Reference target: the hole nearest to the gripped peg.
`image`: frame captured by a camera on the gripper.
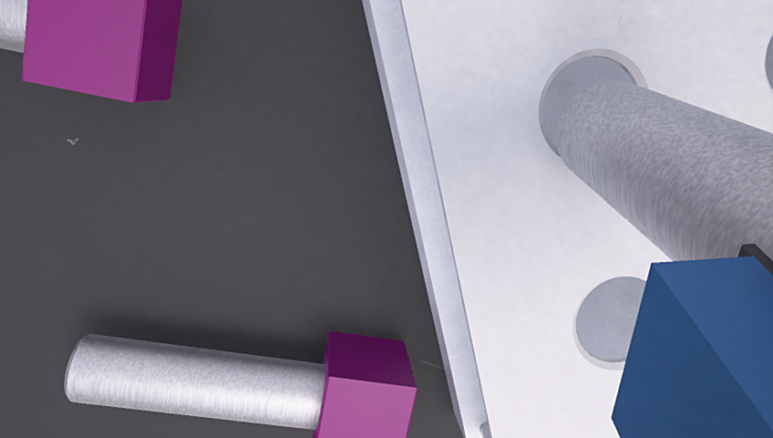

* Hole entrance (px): (594, 108)
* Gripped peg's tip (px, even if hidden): (604, 130)
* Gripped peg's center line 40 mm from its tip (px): (715, 196)
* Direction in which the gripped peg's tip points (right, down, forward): [-0.03, -0.38, 0.92]
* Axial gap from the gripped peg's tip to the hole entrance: 3.5 mm
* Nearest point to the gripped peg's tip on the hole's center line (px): (602, 109)
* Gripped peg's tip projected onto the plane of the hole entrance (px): (596, 129)
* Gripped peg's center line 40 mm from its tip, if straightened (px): (741, 151)
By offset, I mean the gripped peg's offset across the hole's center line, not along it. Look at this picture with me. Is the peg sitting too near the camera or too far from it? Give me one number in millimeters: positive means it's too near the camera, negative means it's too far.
-1.3 mm
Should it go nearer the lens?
Yes
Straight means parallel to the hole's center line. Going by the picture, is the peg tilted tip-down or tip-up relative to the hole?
tip-up
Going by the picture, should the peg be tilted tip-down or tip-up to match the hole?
tip-down
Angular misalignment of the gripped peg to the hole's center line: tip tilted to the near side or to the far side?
Far side
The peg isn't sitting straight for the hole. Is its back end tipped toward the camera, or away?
Toward
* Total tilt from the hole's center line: 9.8°
